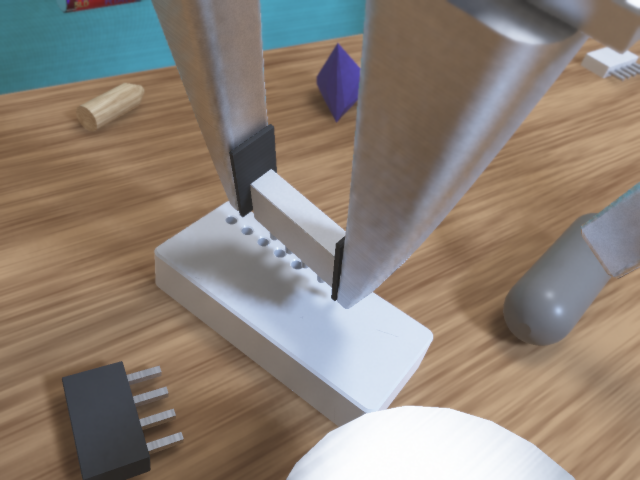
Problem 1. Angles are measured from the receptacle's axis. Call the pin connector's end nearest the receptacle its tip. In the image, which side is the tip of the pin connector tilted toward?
Right

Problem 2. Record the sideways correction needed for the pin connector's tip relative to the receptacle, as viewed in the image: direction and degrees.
Left, 7°

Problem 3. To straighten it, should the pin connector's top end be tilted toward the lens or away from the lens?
Away from the lens, 15 degrees.

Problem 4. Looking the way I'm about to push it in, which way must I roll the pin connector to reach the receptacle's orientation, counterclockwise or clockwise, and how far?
Counterclockwise, 7°.

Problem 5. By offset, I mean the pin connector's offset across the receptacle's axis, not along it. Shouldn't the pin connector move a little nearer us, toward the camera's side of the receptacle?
No

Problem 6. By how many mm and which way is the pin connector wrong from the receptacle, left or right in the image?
16 mm right

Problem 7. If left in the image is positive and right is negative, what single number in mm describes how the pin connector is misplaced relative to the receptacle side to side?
-16 mm

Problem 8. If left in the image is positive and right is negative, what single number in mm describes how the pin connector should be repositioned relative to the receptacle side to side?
+16 mm
